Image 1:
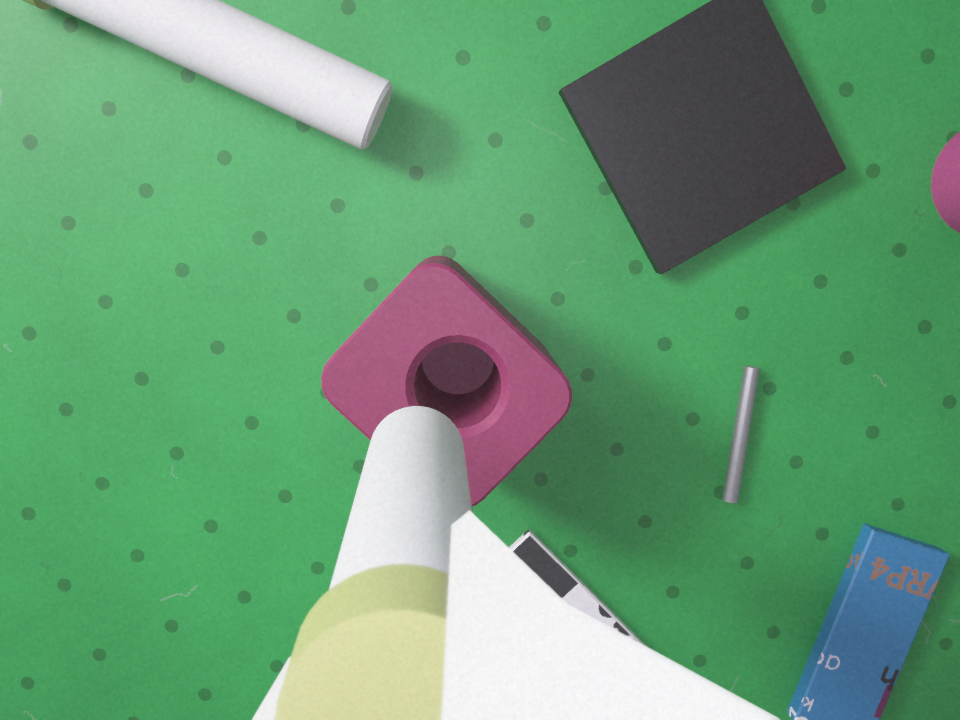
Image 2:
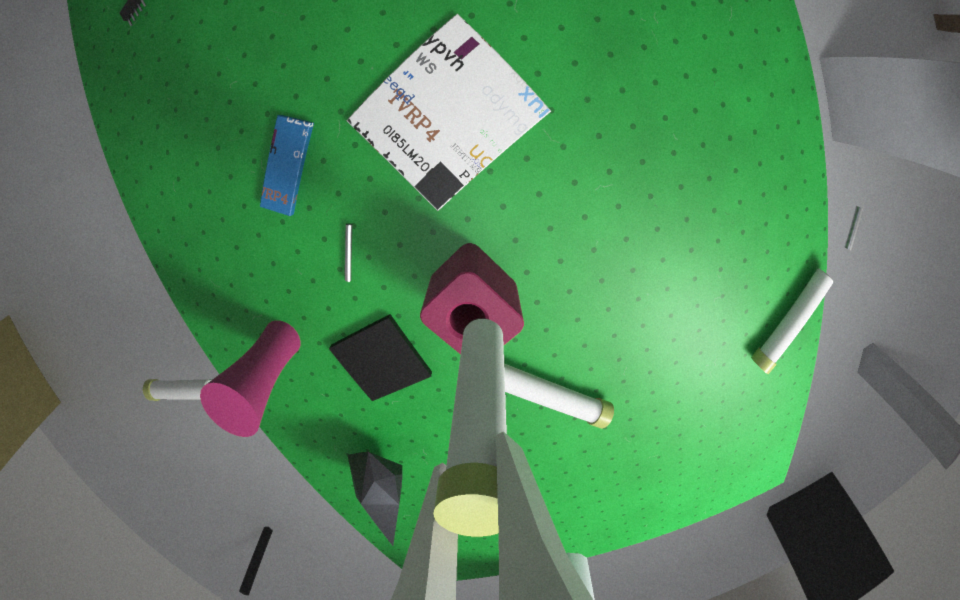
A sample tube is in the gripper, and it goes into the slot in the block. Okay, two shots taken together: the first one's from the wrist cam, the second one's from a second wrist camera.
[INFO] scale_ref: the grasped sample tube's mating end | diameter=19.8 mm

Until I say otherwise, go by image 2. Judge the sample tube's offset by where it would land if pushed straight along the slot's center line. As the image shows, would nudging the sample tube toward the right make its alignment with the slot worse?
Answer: Yes
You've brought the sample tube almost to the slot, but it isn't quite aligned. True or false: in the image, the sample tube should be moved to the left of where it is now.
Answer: True
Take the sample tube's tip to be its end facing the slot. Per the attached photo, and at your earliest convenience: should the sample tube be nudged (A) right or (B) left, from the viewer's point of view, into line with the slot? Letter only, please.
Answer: B
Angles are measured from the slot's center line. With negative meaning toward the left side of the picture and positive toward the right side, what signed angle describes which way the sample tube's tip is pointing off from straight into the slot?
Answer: +2°
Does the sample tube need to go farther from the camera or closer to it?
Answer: Farther from the camera, by 8.5 mm.
